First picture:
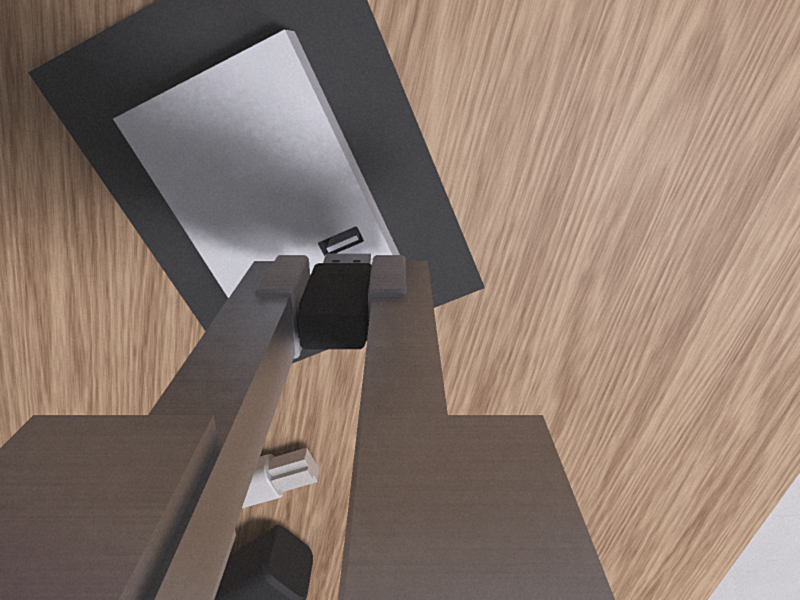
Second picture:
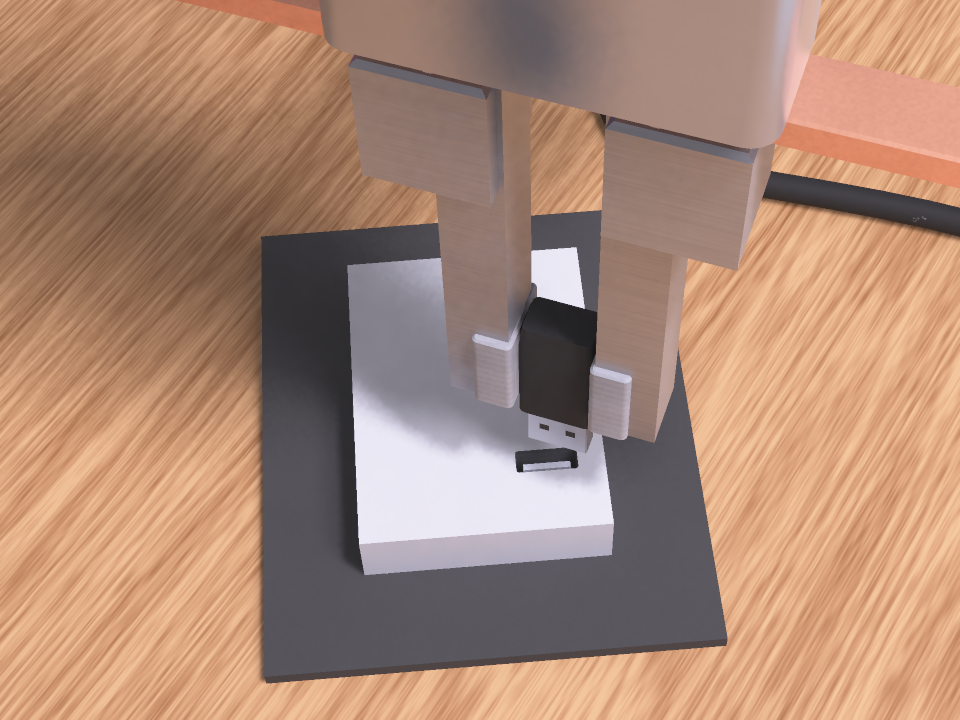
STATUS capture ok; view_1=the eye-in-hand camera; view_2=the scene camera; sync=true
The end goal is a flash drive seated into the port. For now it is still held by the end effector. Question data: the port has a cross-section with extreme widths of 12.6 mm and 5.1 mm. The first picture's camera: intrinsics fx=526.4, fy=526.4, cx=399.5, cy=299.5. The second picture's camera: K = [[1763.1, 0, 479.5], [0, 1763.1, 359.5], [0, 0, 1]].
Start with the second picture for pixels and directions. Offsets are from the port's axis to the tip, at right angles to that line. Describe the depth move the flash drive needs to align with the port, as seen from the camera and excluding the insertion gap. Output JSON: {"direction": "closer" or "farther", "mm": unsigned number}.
{"direction": "farther", "mm": 2}
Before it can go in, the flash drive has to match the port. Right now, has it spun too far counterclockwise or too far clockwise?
clockwise
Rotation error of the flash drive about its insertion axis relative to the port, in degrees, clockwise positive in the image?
+24
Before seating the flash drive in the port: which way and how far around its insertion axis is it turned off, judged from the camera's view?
clockwise 24°
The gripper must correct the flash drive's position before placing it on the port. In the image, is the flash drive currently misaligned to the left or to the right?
To the right
